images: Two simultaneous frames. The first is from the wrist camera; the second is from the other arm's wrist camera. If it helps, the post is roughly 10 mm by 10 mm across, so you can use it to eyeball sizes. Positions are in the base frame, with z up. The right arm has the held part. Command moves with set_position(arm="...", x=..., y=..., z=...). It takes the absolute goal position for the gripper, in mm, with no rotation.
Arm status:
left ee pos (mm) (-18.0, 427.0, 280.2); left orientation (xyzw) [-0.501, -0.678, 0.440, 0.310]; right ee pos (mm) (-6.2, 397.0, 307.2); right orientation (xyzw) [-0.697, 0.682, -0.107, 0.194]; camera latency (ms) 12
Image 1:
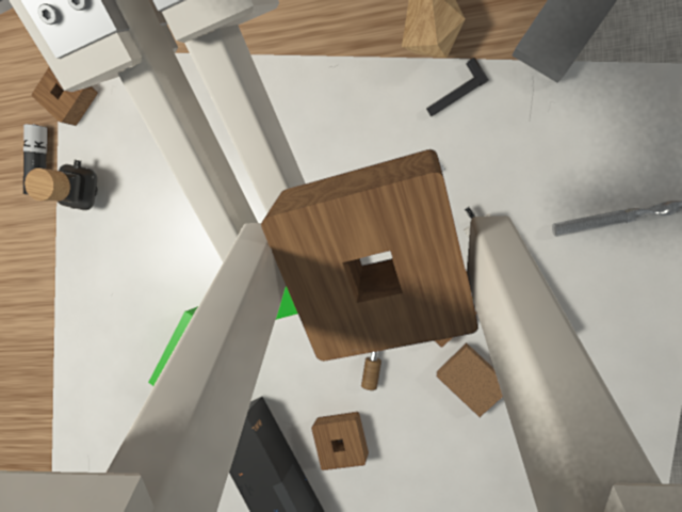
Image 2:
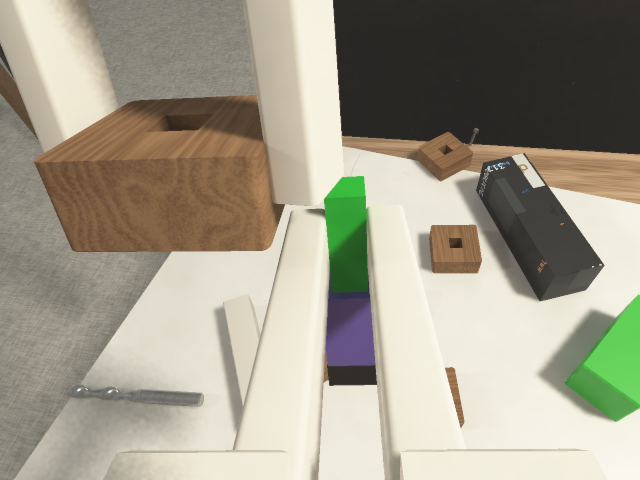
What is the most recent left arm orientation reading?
[-0.501, -0.678, 0.440, 0.310]
